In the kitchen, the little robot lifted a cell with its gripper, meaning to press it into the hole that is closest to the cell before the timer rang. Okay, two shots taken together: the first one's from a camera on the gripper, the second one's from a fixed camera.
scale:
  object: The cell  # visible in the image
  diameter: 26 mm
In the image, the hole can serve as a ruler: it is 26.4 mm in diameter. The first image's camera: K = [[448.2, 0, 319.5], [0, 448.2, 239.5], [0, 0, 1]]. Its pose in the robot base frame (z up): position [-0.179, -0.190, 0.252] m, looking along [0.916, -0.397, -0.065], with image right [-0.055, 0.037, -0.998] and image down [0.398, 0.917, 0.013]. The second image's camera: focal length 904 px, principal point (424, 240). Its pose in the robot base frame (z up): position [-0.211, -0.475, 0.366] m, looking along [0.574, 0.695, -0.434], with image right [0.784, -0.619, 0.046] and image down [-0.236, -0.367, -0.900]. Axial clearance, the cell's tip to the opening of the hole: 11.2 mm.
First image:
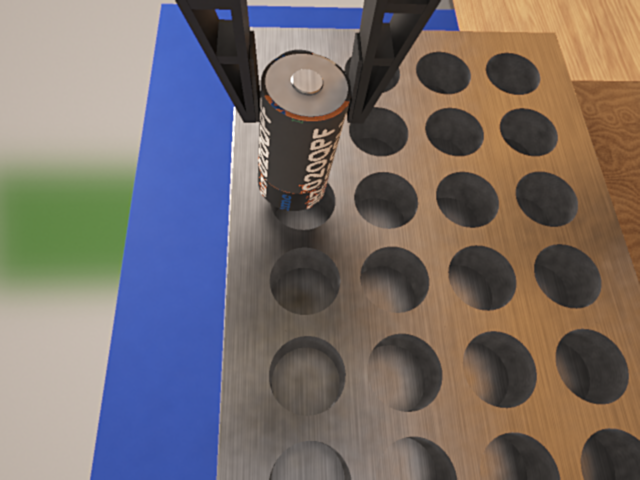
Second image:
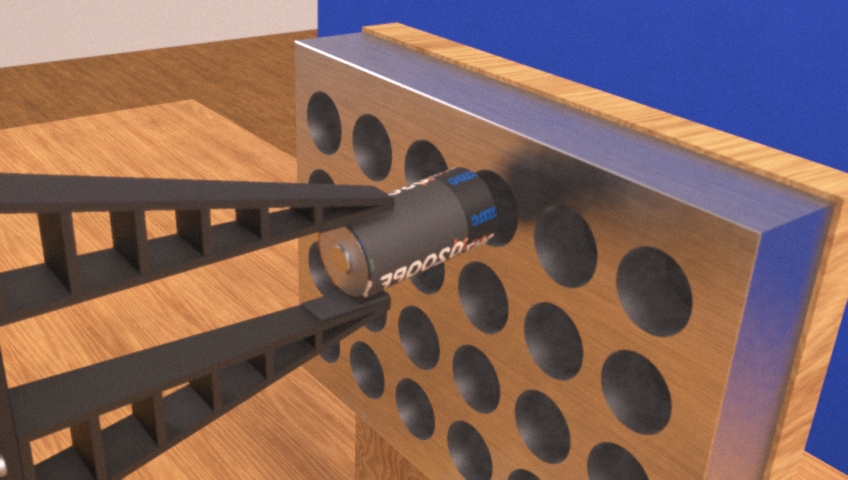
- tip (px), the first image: (291, 181)
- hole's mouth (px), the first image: (303, 200)
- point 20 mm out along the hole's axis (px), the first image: (304, 173)
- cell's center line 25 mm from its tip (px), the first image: (298, 140)
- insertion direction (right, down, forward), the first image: [-0.05, 0.40, 0.92]
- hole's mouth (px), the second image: (490, 208)
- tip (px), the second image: (469, 205)
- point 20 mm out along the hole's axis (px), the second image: (443, 222)
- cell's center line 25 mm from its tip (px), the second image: (409, 230)
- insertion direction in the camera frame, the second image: [0.78, -0.24, 0.57]
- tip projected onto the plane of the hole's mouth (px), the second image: (494, 198)
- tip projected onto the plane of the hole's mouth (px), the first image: (292, 196)
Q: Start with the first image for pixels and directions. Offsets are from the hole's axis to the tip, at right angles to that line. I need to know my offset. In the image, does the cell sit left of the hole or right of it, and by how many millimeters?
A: Left of it, 4.5 mm
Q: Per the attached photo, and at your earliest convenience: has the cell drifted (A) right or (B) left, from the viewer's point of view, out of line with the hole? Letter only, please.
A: B
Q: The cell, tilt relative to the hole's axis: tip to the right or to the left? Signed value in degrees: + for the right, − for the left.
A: -5
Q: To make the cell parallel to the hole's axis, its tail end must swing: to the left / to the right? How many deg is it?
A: 5° left
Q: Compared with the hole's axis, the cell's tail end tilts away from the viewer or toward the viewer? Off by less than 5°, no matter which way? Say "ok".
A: ok
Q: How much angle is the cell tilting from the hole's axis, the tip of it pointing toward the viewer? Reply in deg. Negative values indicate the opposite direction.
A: 3
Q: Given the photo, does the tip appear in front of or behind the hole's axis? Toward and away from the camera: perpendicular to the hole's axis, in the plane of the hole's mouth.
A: behind
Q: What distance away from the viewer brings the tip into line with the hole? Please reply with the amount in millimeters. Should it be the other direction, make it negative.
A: -1.6
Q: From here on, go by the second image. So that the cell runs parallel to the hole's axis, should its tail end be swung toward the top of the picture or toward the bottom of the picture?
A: up
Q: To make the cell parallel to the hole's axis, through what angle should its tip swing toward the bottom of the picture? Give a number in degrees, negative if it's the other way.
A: 6
